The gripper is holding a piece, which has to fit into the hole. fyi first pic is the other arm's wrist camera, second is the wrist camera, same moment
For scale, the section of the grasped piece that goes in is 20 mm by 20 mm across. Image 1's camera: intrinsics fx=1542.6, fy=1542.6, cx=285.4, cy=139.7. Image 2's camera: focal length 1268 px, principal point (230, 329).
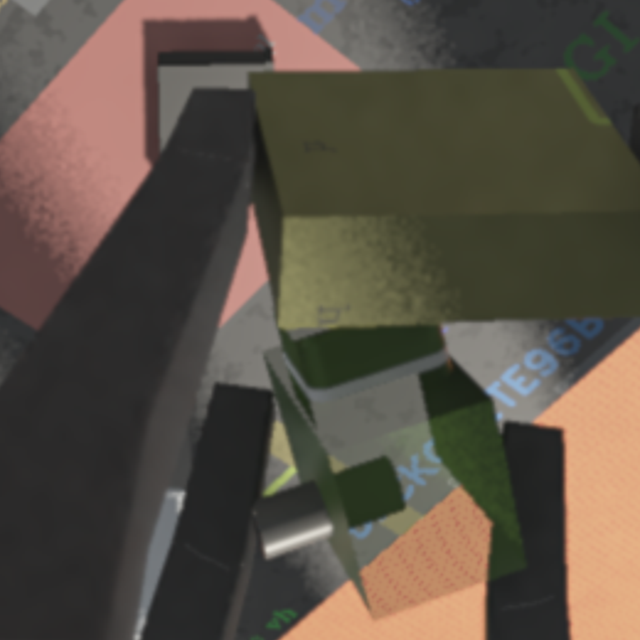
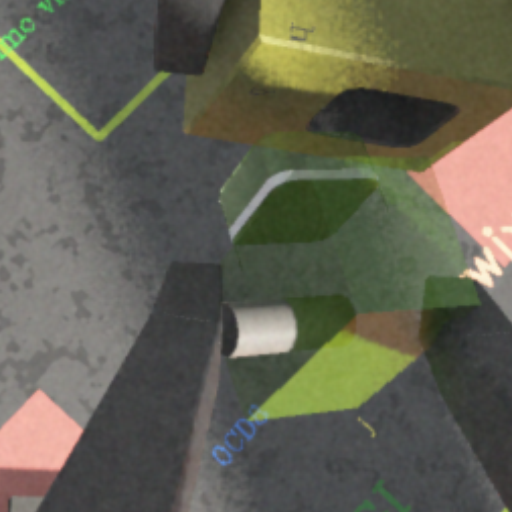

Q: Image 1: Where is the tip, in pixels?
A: (350, 297)
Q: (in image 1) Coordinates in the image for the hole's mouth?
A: (471, 241)
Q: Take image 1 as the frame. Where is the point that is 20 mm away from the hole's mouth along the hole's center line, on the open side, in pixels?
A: (456, 362)
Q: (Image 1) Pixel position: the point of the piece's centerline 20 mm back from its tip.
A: (381, 427)
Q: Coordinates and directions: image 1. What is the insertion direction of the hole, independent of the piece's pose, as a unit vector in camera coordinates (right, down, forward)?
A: [0.05, -0.89, -0.46]
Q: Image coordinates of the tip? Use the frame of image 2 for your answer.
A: (288, 164)
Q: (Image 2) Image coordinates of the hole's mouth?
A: (381, 119)
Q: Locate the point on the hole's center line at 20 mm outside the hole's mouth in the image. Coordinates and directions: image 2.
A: (378, 232)
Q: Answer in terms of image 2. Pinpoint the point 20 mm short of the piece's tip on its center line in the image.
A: (324, 270)
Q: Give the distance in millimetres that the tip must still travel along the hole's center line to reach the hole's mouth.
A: 10.0 mm
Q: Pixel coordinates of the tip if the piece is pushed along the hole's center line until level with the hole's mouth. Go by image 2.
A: (290, 108)
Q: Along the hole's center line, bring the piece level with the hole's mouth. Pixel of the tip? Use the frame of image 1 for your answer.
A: (355, 236)
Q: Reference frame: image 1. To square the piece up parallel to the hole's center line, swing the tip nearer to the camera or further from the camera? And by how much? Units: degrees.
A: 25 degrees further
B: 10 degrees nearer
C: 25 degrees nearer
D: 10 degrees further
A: B
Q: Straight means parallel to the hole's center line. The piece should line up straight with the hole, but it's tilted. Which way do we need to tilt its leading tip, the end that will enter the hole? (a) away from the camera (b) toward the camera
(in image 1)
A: b
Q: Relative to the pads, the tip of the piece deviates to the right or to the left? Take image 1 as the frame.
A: left
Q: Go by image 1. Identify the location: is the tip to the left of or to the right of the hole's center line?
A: left
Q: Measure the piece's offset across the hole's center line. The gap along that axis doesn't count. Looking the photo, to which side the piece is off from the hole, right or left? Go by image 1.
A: Left
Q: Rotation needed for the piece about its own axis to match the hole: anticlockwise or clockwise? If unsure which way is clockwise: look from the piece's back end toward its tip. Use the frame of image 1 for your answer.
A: anticlockwise
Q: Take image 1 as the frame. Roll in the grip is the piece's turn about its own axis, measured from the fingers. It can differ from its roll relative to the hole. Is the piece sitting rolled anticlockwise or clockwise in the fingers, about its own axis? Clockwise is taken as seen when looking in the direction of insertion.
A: clockwise
